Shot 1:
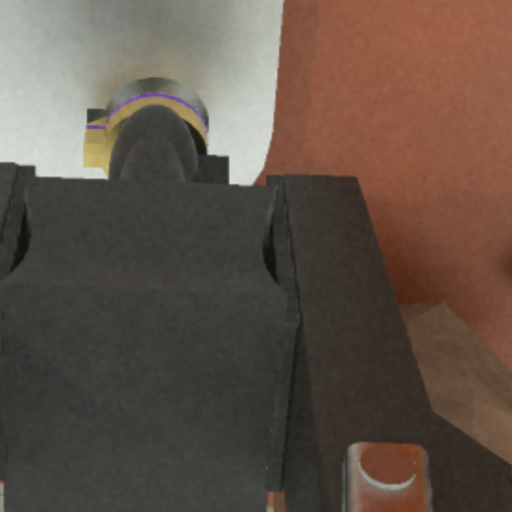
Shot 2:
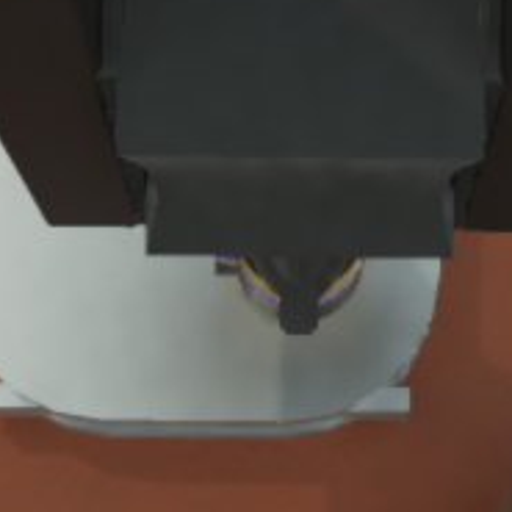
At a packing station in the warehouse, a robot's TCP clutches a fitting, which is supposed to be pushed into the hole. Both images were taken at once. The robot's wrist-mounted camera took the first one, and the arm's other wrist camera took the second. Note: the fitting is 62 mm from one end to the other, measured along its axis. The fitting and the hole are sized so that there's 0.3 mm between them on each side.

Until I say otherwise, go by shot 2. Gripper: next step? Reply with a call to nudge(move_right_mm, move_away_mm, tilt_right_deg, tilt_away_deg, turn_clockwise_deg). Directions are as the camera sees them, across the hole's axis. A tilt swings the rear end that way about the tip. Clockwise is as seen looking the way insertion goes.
nudge(-0.1, 0.0, 0, 0, 0)
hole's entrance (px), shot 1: (156, 124)
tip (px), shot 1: (156, 126)
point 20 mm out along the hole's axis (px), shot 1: (152, 195)
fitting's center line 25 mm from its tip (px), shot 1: (150, 217)
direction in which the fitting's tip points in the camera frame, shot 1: [0.01, -0.44, 0.90]
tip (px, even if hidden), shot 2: (299, 256)
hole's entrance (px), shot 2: (299, 258)
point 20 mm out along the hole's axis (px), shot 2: (300, 188)
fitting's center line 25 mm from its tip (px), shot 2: (300, 166)
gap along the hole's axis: 0.4 mm
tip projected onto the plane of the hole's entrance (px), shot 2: (299, 258)
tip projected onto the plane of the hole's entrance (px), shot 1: (156, 124)

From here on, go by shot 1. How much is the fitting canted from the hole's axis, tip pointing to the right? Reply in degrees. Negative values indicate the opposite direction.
+0.1
